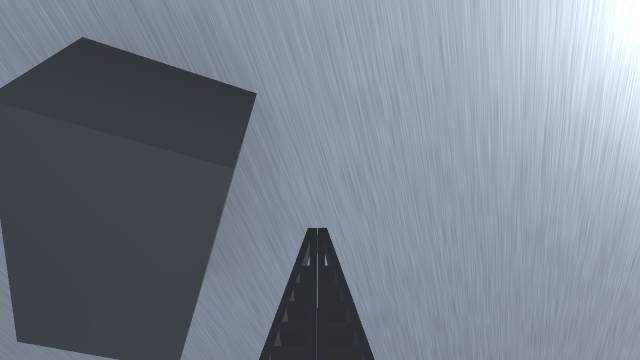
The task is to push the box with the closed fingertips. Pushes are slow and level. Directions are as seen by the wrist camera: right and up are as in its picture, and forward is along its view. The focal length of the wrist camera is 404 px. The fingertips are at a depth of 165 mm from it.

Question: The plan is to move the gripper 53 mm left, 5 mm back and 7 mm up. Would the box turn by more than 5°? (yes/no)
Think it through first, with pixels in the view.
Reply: The push goes from (317, 232) to (182, 217).
In the view, it goes mostly left.
The center of mass is at (134, 220). Projected to the push's height, it's at (141, 208).
The push's line passes through the center of mass.
Pushing left, through the center of mass, slides it with almost no turn.
Answer: no
